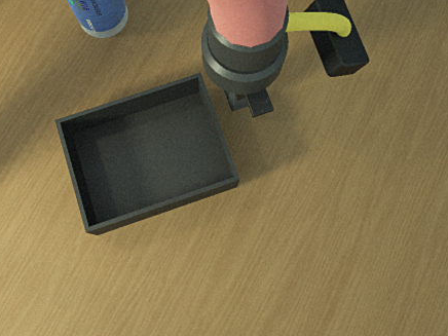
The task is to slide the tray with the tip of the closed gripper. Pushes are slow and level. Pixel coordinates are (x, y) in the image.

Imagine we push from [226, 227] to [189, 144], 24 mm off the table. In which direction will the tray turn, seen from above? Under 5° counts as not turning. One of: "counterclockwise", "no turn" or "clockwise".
counterclockwise
